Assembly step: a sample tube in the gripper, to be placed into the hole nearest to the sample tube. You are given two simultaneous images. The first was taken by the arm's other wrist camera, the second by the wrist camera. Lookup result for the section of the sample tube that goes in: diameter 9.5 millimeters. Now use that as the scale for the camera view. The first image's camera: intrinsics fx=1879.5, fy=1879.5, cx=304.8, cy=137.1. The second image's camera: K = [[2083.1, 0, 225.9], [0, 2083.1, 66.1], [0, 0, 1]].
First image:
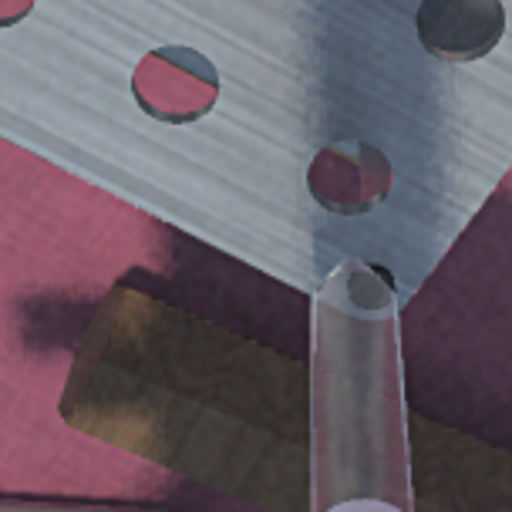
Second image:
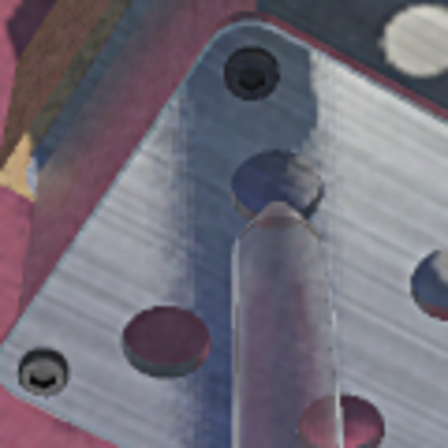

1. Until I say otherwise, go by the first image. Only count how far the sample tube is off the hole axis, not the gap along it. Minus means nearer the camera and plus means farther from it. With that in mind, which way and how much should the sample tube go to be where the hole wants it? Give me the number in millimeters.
-5 mm
